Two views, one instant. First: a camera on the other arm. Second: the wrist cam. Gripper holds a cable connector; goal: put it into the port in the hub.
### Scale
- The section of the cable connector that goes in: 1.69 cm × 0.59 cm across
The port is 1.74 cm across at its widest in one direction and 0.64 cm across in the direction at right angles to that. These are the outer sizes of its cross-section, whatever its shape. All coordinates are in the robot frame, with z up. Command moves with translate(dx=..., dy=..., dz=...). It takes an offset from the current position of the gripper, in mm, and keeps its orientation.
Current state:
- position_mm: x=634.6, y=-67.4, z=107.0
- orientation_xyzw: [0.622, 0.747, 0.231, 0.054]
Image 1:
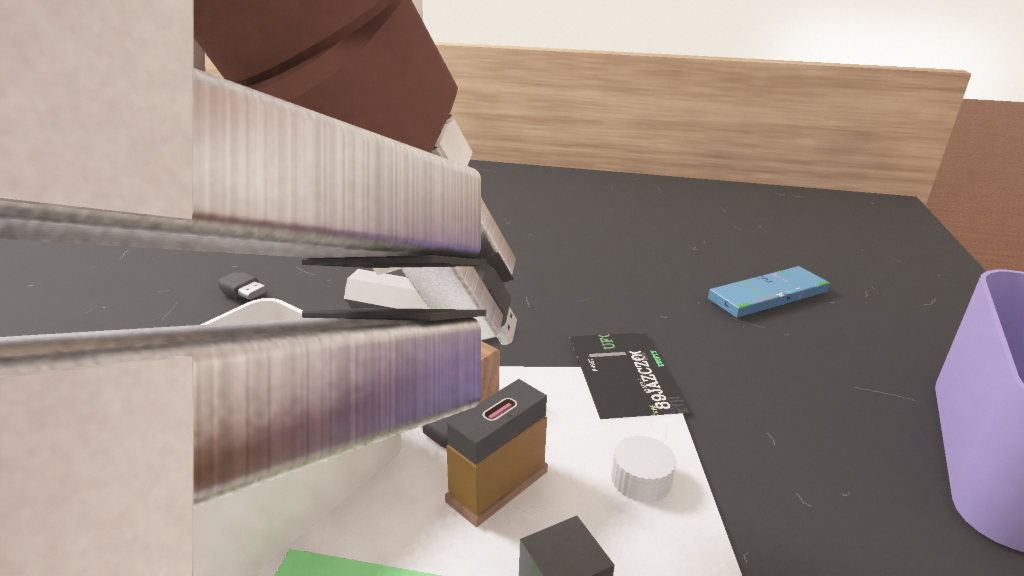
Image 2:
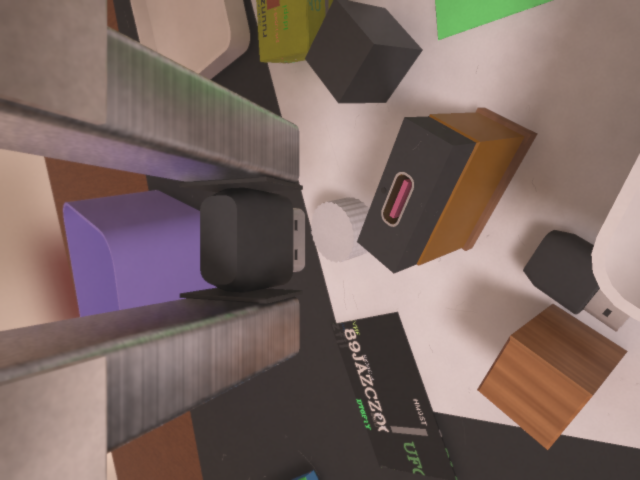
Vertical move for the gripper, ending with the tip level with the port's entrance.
translate(dx=0.0, dy=0.0, dz=-40.7)
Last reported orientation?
[0.622, 0.747, 0.231, 0.054]
